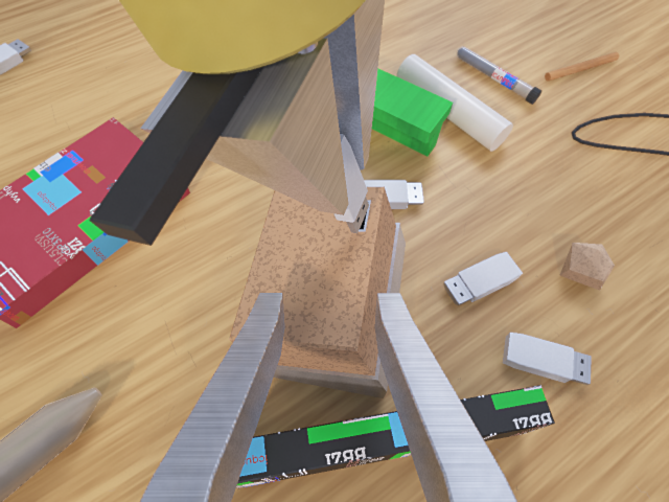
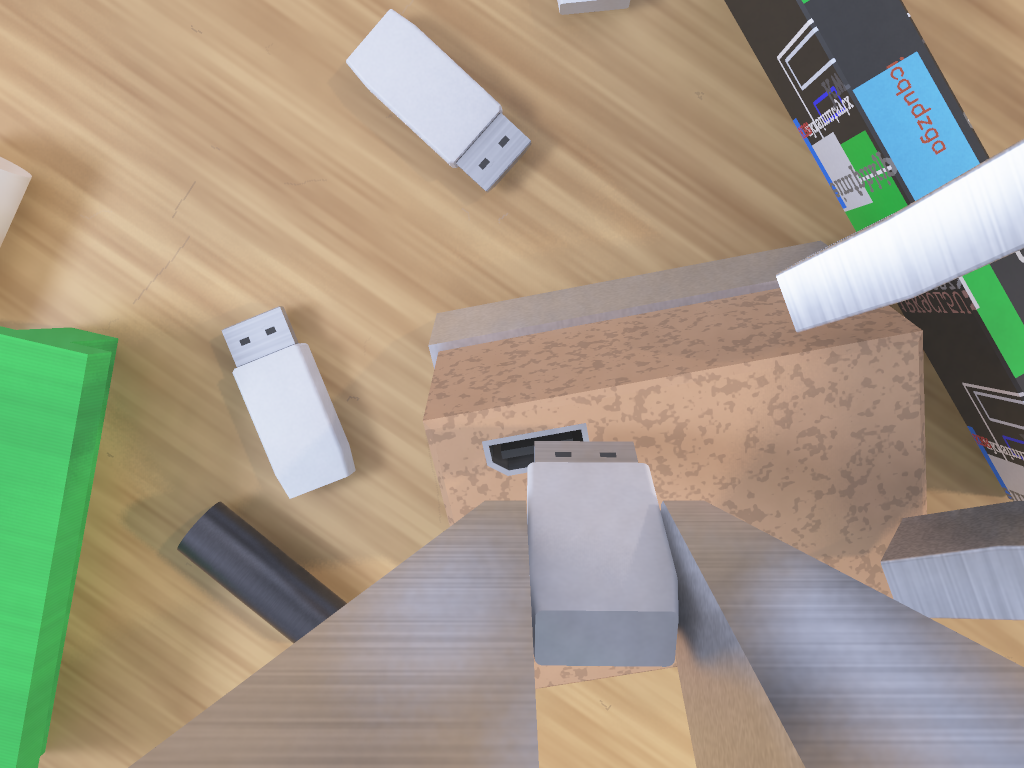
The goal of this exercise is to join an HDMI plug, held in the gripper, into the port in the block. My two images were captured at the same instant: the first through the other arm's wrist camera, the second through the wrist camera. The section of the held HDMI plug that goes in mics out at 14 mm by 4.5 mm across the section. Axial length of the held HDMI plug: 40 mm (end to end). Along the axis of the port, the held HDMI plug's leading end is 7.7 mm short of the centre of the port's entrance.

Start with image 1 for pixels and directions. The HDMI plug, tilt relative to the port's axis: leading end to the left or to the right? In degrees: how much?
right, 1°

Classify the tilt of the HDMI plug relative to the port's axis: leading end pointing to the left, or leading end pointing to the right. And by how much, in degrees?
right, 1°

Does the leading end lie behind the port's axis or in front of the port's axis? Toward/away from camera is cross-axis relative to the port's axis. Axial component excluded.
in front

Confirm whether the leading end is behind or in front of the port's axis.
in front

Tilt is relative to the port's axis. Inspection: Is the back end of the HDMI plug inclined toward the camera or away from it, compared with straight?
The back end is inclined 2° away from the camera.

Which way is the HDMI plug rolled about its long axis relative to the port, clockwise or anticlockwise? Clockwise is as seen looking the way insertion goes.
clockwise

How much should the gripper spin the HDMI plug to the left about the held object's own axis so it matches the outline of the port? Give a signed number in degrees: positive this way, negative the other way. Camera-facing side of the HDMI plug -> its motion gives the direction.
-11
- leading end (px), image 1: [358, 218]
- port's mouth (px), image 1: [360, 215]
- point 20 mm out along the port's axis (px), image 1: [348, 186]
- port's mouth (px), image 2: [537, 451]
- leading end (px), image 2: [583, 454]
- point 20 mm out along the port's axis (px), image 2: [541, 518]
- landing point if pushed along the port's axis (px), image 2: [579, 431]
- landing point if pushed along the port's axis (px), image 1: [362, 229]

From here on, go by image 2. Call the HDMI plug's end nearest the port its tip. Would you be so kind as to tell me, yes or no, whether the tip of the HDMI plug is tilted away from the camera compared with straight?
No
